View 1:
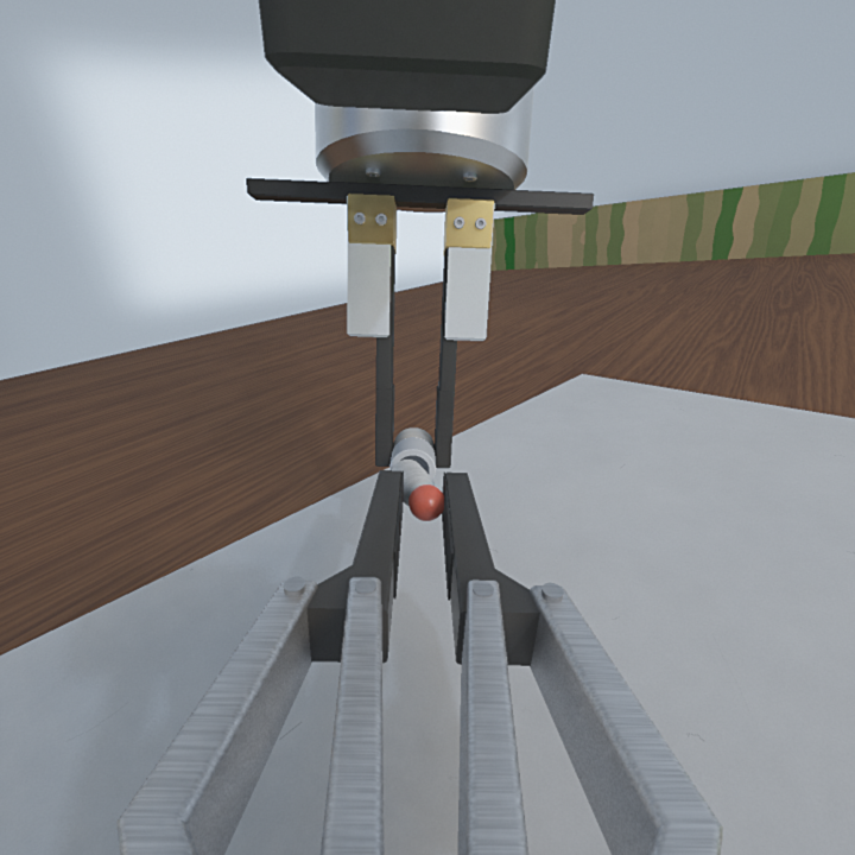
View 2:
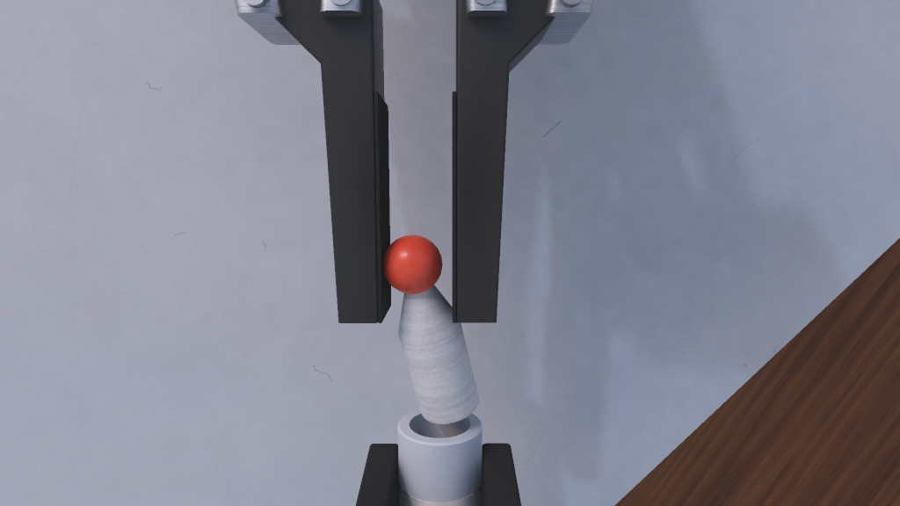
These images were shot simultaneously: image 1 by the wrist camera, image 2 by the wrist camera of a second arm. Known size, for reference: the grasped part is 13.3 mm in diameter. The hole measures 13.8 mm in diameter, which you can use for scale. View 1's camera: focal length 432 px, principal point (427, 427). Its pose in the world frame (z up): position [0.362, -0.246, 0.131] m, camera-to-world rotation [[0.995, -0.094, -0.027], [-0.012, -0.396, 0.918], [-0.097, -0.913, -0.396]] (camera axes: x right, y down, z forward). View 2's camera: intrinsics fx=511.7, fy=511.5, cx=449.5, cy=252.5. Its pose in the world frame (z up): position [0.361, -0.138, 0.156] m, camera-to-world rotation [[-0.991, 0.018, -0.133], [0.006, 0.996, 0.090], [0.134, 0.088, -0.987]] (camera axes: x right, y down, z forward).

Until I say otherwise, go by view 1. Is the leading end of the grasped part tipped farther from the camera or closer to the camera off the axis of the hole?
farther

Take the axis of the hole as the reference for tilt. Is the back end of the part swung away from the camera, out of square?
No

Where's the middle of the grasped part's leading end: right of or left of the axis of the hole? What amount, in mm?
left, 2.3 mm
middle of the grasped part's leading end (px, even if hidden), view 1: (406, 475)
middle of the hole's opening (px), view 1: (412, 470)
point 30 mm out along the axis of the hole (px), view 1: (410, 510)
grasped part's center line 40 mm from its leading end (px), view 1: (430, 508)
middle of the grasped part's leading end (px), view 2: (450, 405)
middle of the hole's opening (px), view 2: (440, 423)
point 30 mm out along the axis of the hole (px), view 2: (439, 292)
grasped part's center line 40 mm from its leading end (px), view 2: (406, 240)
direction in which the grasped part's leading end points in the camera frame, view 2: [0.22, 0.92, 0.33]
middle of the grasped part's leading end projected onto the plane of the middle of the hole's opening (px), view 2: (450, 423)
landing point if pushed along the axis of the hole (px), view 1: (407, 470)

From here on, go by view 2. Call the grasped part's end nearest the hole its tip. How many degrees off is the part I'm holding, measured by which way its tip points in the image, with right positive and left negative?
12.7°

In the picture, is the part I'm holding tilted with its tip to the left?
No
